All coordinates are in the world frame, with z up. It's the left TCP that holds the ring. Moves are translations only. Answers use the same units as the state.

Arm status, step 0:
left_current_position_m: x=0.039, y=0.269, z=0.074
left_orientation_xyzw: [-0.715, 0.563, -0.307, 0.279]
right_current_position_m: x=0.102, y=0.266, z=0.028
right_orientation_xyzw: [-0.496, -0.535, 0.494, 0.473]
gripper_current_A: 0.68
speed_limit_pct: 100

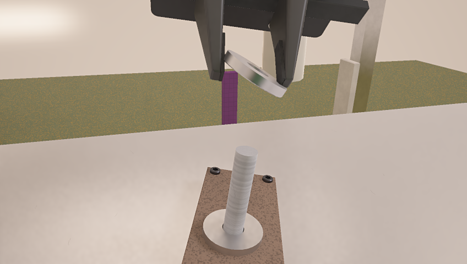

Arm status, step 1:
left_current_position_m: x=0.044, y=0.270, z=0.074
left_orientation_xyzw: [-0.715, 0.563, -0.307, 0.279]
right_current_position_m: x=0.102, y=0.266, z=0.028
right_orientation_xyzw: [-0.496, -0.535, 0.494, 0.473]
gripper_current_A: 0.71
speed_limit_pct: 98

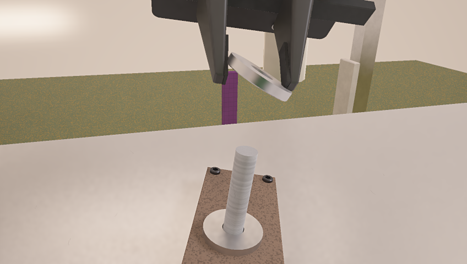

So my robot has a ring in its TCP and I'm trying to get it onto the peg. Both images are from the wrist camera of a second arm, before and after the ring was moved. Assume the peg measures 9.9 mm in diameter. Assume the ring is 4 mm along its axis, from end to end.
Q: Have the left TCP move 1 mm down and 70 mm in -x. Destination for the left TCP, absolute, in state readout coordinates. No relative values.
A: x=-0.026, y=0.270, z=0.073
